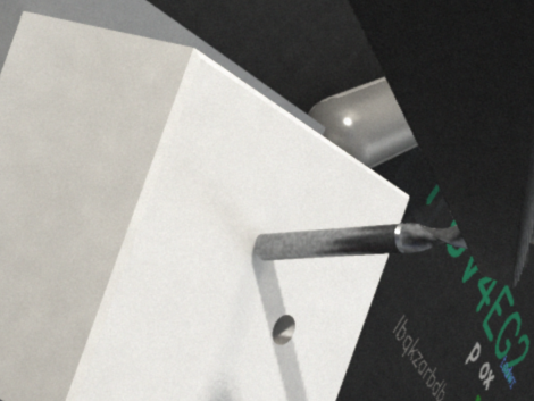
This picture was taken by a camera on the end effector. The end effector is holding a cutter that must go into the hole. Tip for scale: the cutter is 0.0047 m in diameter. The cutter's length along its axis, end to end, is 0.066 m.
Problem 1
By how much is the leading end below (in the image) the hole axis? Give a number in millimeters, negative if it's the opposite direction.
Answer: -12.8
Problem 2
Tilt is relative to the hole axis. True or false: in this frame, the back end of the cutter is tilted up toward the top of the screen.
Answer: True
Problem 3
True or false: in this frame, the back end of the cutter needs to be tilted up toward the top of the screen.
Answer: False
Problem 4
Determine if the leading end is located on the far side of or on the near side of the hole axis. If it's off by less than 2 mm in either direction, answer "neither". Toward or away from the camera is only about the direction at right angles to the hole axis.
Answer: near side
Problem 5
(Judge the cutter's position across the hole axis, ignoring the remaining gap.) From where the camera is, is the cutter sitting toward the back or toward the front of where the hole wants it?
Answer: front
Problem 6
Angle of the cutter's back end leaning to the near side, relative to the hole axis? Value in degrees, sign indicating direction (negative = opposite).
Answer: +3.0
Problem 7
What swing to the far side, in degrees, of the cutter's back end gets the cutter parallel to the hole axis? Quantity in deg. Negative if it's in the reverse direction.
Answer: +3.0
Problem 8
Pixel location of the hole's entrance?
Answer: (284, 329)
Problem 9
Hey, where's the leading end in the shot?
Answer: (262, 247)
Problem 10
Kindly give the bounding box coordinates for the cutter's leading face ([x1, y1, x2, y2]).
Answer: [254, 236, 269, 258]
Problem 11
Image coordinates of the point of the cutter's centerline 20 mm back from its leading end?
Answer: (355, 241)
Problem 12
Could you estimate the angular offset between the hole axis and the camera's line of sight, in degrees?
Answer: 50.2 degrees
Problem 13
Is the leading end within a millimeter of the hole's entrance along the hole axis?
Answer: yes
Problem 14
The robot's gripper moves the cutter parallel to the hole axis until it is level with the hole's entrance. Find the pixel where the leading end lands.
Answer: (259, 246)
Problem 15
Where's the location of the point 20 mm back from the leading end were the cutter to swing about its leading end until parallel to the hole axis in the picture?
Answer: (351, 277)
